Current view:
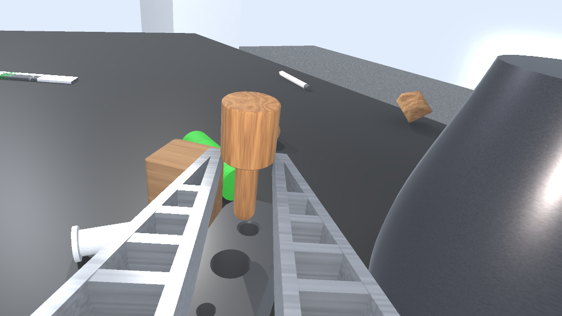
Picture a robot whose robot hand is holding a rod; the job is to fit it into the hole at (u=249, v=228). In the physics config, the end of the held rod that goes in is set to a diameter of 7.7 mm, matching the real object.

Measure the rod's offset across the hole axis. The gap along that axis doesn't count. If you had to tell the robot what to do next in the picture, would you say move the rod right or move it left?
I'd say move it right.
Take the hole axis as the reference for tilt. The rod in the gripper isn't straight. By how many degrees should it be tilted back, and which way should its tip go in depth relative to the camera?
3°, tip toward the camera
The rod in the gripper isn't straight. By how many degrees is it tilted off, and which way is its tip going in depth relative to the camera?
3°, tip away from the camera
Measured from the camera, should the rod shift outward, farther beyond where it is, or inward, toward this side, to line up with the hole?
Outward
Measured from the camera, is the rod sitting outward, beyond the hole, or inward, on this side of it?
Inward
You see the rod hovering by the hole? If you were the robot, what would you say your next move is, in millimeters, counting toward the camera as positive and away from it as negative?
-6.9 mm
